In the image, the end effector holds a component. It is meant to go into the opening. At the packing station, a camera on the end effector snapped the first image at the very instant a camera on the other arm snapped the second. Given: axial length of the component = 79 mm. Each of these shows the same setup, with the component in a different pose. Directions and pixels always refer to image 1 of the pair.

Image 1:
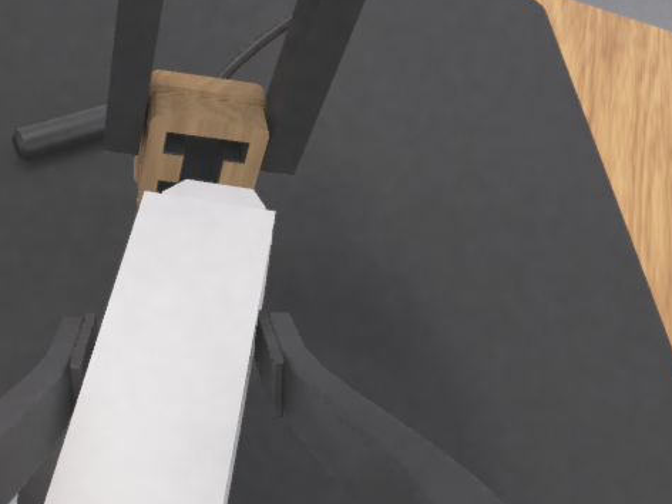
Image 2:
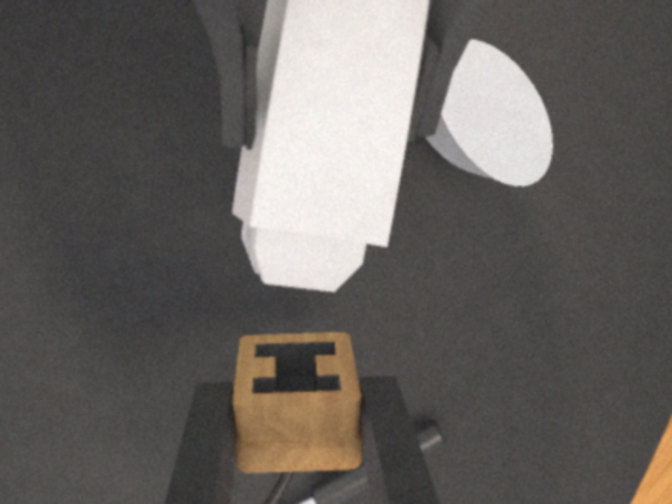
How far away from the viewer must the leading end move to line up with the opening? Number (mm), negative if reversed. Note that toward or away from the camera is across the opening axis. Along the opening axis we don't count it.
14.2
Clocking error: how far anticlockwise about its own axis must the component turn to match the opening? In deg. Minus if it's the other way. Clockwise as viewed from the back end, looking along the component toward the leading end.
-10
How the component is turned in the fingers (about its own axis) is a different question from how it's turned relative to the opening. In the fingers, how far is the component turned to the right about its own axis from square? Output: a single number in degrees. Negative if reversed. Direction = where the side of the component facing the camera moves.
-2
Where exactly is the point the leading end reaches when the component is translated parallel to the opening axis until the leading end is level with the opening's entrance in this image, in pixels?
(211, 127)

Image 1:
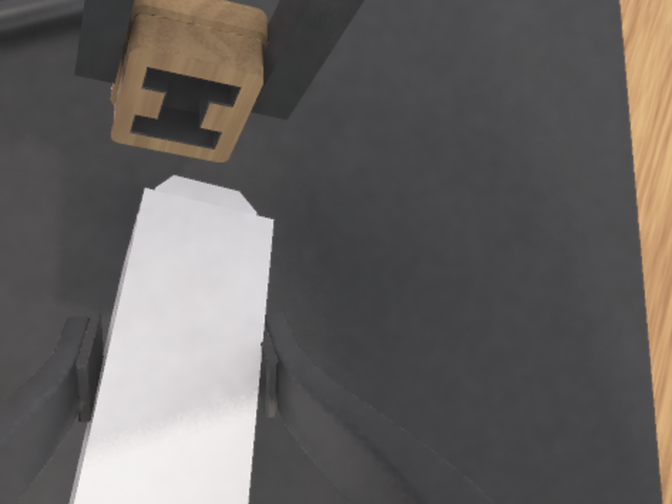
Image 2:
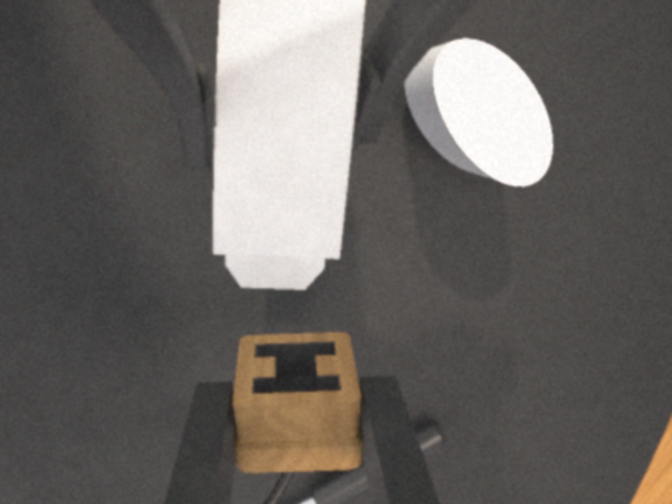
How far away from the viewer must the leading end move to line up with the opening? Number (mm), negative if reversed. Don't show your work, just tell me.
-0.9
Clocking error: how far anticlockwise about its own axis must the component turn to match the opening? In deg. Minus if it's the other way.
-2
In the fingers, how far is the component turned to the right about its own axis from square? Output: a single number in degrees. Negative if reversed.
12
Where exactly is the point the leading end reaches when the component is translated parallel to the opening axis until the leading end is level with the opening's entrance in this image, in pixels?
(202, 114)

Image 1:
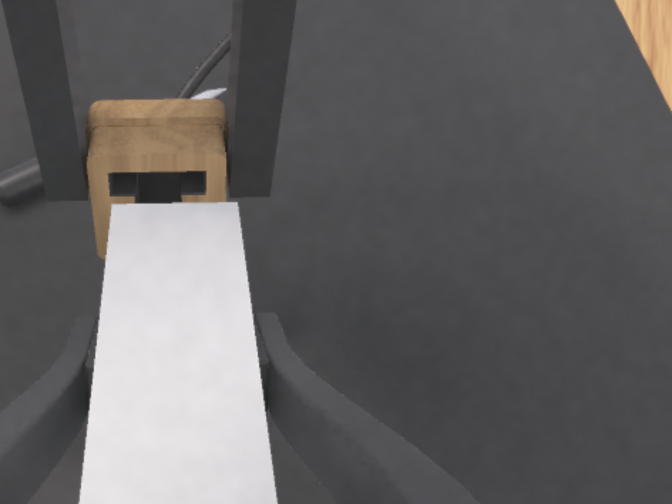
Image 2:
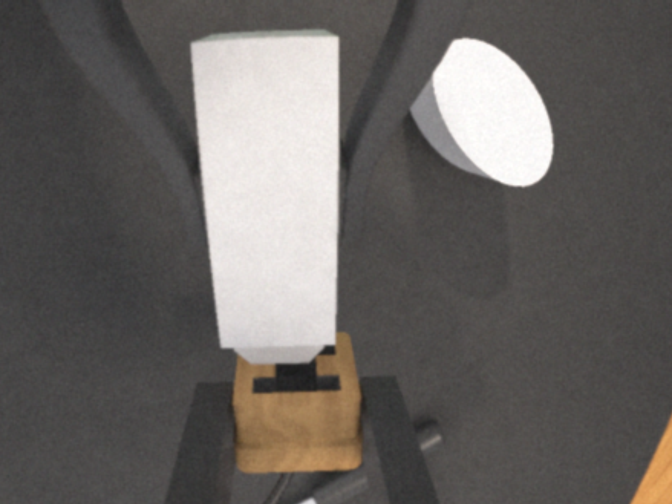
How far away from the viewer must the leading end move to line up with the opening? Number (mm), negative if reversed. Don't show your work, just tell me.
-1.1
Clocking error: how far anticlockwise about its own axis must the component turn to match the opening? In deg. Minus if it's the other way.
0
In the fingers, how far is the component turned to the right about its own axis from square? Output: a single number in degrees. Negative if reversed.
0
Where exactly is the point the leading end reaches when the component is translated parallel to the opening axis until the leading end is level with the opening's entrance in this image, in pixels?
(175, 213)

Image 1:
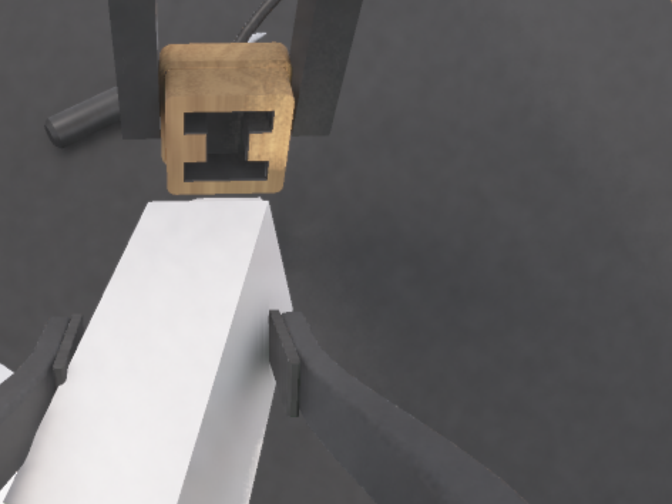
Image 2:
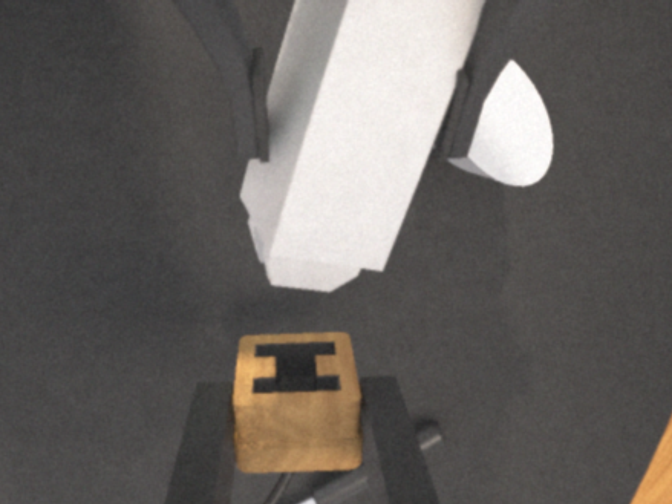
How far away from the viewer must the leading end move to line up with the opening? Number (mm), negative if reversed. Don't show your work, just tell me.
0.0
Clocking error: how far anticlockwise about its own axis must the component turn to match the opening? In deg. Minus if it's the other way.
-15
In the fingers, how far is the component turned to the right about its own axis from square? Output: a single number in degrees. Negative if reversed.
-15
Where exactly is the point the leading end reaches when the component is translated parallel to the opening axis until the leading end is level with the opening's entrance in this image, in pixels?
(227, 147)

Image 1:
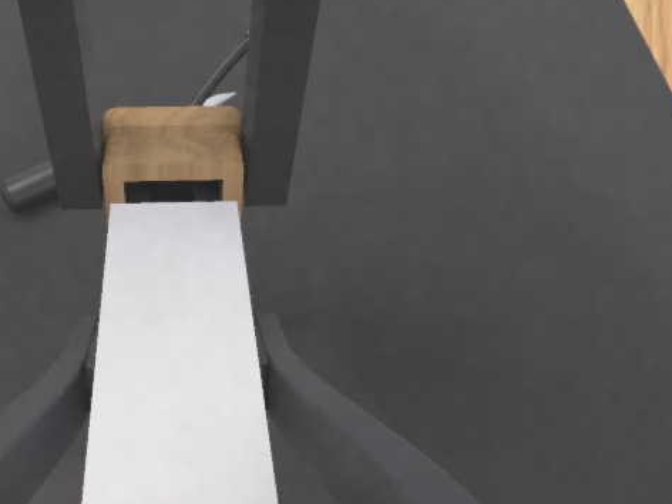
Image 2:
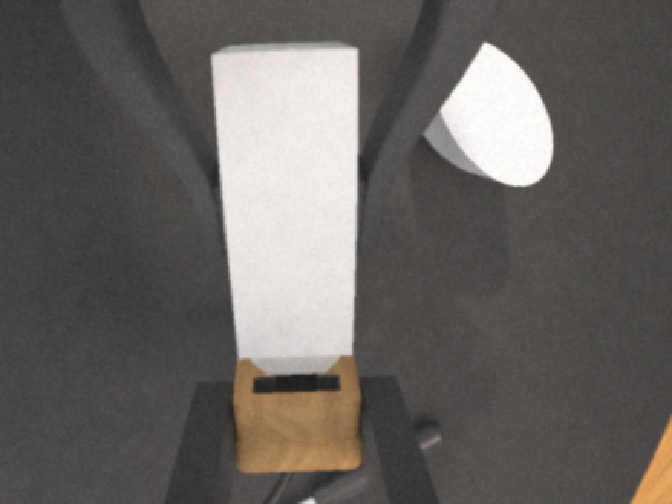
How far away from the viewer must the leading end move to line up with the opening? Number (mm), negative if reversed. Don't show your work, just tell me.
0.0
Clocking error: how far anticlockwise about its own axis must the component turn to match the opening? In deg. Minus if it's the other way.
0
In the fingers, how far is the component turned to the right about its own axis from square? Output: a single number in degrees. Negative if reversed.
0
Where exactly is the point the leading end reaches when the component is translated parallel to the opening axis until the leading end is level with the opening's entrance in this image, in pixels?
(174, 219)
